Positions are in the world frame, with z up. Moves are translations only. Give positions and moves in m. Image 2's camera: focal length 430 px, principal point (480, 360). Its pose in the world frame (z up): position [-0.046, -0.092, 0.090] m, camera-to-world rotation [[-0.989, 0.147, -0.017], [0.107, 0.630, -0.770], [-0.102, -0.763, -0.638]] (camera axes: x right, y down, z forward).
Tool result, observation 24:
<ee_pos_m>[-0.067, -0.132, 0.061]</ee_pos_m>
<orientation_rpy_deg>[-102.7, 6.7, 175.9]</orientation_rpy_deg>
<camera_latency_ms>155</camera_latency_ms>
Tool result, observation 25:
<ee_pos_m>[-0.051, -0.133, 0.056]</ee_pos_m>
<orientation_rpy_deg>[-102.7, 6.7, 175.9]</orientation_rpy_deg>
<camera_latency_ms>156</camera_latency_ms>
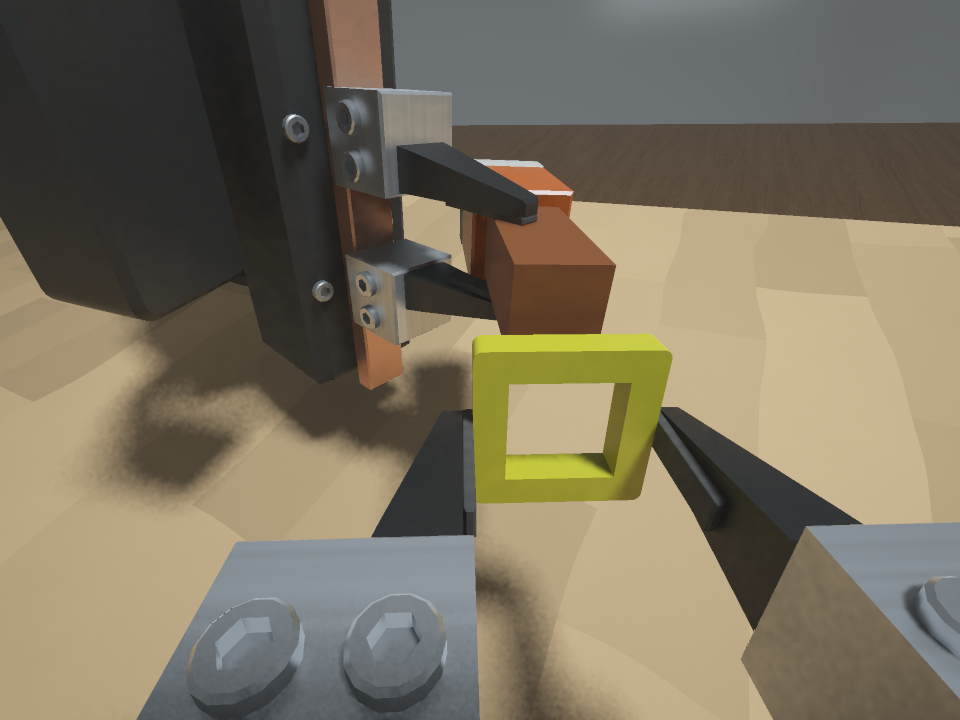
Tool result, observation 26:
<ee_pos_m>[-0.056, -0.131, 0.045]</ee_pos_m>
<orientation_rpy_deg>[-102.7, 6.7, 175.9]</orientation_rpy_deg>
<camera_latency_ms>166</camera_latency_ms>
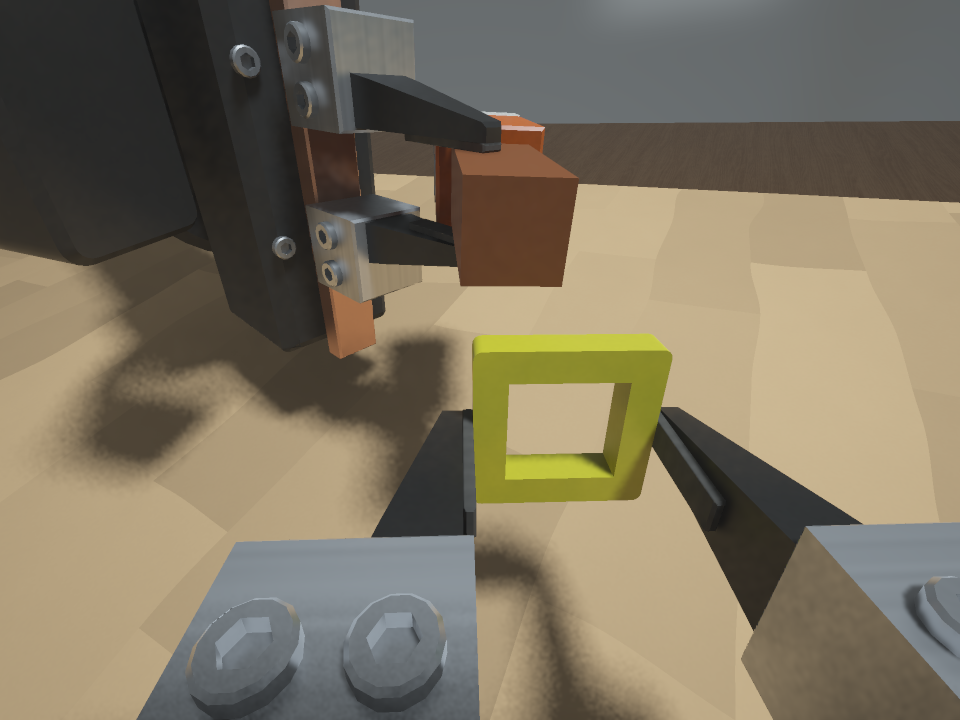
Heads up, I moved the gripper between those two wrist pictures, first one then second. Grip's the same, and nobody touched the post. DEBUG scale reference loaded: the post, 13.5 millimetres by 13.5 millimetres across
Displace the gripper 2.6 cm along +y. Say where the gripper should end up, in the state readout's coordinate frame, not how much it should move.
[-0.056, -0.105, 0.045]
